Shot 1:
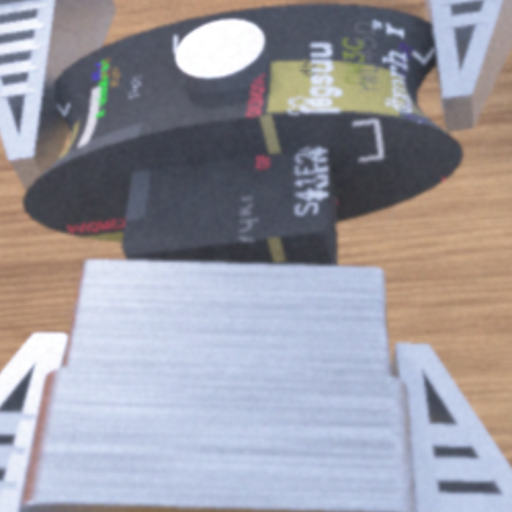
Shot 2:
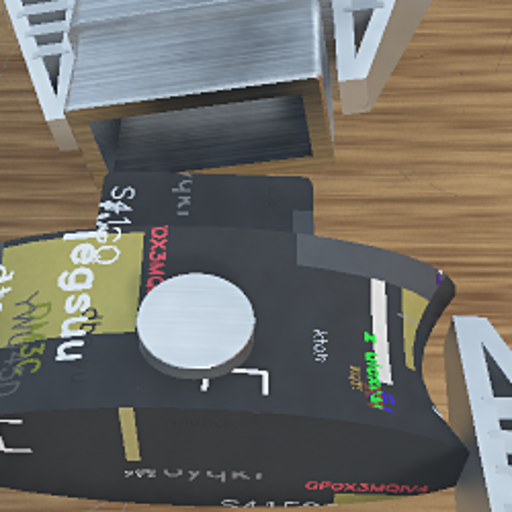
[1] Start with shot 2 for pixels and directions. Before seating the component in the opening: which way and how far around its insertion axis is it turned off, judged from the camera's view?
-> clockwise 12°
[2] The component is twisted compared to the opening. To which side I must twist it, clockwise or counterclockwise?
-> Counterclockwise
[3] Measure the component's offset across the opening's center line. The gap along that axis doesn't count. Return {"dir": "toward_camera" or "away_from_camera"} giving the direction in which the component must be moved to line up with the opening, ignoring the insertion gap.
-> {"dir": "toward_camera"}
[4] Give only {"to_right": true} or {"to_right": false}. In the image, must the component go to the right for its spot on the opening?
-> {"to_right": false}
